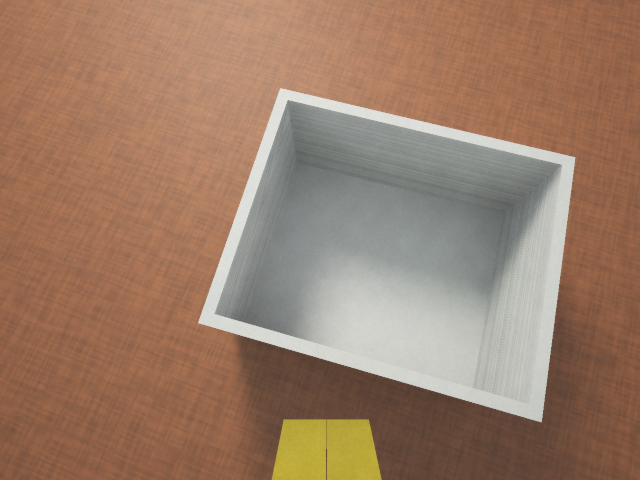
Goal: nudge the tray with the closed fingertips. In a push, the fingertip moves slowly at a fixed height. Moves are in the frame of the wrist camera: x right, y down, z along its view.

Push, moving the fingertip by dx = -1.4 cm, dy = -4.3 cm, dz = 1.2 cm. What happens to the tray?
It slides, and turns clockwise by about 20° (seen from above).
